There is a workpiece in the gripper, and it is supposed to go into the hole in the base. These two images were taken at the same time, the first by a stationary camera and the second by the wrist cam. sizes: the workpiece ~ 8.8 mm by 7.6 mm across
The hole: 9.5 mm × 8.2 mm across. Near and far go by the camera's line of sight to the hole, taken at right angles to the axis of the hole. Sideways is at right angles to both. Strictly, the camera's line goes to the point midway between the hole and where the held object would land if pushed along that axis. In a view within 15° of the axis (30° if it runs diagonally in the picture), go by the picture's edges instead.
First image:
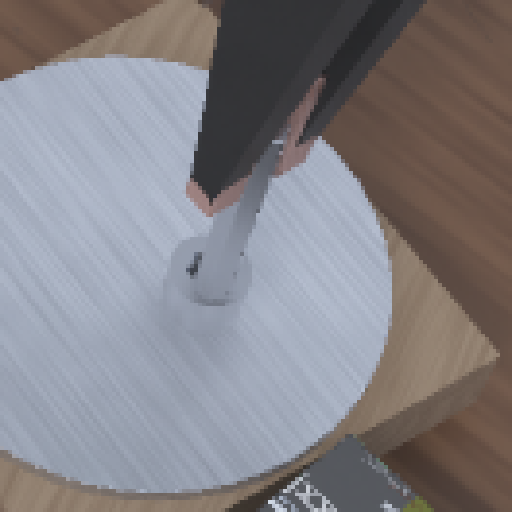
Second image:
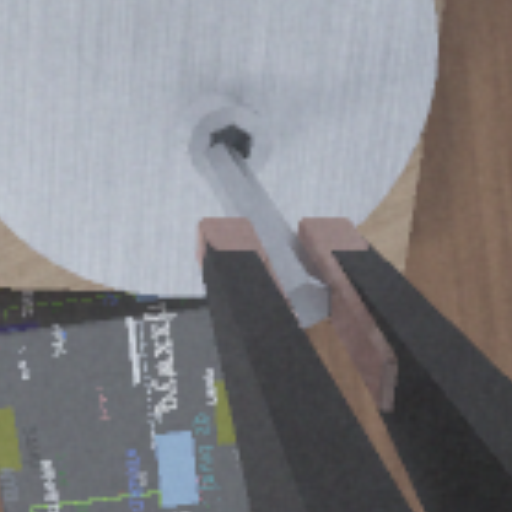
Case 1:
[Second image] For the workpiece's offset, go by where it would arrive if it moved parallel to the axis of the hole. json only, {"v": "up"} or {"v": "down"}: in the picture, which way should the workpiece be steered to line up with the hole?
{"v": "up"}
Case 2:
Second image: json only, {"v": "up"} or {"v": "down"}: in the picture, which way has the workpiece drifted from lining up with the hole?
{"v": "down"}
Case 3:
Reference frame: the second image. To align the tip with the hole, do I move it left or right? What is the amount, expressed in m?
Right, 0.0021 m
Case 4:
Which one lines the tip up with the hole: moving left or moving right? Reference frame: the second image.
Right
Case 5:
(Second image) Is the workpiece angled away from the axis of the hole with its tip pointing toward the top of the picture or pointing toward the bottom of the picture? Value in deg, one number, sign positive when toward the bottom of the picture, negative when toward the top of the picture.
0
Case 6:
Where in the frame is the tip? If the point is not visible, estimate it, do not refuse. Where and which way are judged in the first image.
(212, 285)
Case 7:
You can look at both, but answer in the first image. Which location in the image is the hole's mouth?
(210, 270)
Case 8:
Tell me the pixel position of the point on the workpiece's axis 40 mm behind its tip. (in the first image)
(247, 186)
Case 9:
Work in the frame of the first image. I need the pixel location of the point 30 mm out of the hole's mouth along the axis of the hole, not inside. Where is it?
(236, 196)
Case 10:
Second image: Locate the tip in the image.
(219, 160)
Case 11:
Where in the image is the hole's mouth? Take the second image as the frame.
(230, 146)
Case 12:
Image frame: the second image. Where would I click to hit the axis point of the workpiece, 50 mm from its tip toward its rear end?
(284, 266)
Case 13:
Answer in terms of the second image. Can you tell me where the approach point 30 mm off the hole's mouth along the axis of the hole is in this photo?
(266, 200)
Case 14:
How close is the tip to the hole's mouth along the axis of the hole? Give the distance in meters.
0.0001 m
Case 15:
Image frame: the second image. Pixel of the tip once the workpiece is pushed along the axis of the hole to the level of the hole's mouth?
(219, 160)
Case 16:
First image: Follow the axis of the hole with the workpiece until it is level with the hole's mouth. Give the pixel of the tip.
(212, 285)
